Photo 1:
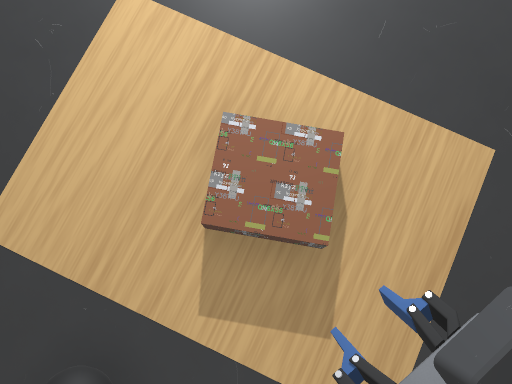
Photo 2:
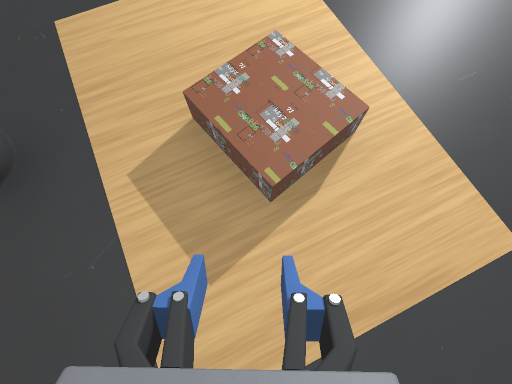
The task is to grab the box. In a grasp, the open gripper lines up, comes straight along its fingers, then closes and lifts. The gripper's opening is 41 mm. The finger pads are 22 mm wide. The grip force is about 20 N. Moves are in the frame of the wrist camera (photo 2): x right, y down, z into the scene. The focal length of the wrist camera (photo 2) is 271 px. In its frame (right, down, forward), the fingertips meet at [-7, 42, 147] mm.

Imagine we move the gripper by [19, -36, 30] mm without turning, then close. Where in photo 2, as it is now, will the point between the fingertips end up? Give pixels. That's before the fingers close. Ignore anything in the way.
[274, 202]

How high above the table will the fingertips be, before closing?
29 mm

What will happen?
The fingers miss it, and close on air.
